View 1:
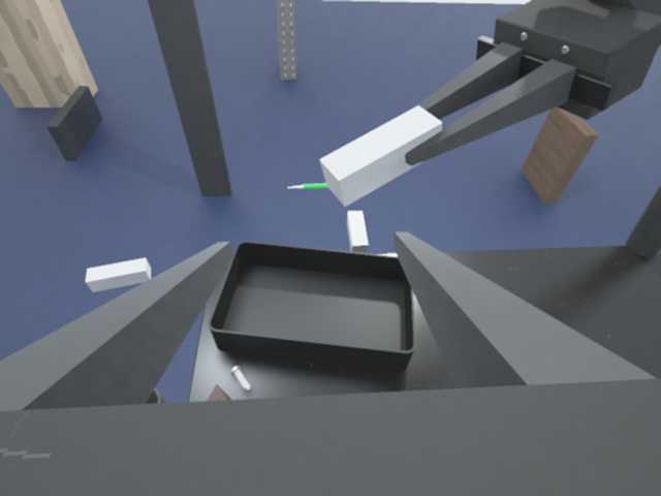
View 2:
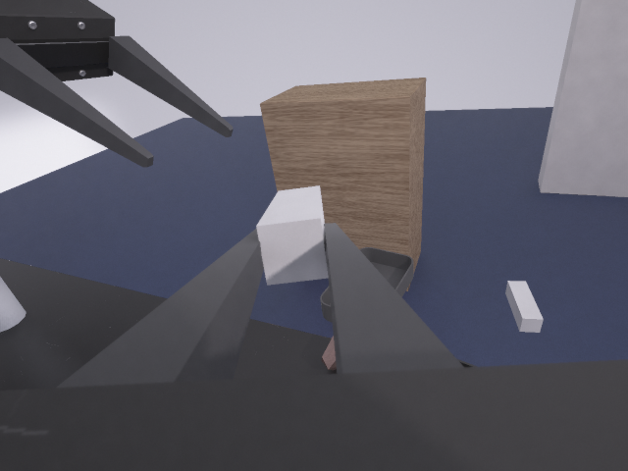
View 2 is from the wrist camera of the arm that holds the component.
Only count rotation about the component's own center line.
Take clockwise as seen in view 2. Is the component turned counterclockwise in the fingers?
yes
